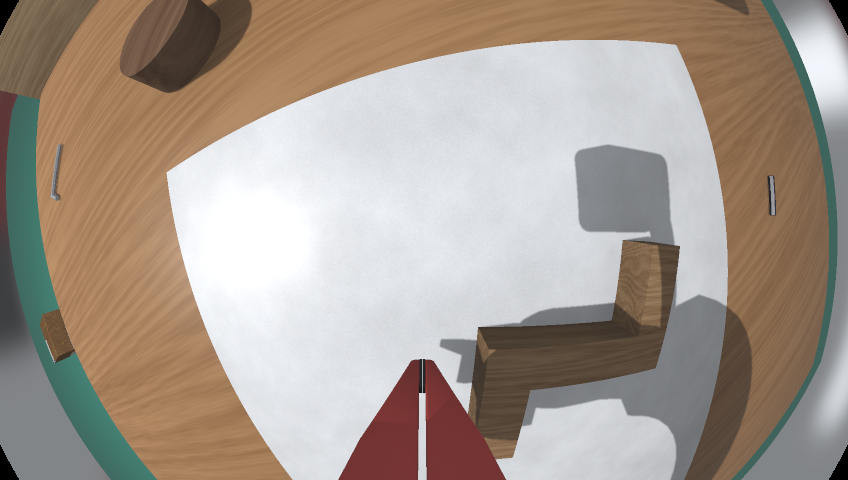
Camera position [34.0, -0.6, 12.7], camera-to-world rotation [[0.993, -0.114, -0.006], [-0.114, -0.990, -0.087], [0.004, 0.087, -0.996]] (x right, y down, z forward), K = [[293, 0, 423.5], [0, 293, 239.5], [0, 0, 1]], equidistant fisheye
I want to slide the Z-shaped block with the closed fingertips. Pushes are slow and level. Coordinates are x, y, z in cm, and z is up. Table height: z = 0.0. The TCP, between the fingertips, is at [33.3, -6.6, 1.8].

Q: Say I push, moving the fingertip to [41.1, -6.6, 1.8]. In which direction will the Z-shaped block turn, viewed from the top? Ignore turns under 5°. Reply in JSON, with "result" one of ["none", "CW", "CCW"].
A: {"result": "CW"}

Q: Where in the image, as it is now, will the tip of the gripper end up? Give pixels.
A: [592, 333]

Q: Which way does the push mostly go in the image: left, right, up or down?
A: right

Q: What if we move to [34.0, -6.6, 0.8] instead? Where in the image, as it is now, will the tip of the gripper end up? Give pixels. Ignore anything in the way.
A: [439, 350]

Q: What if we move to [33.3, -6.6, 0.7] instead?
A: [422, 350]

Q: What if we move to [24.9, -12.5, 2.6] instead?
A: [280, 463]

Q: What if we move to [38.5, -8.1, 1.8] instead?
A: [541, 373]
